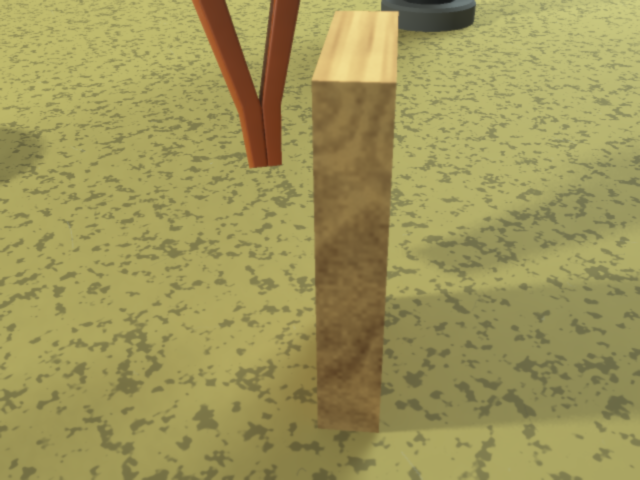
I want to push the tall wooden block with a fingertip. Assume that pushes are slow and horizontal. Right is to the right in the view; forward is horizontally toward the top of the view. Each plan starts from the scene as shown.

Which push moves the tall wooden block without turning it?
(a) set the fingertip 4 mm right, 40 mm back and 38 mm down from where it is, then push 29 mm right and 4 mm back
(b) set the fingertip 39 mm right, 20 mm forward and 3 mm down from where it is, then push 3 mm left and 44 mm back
(b)
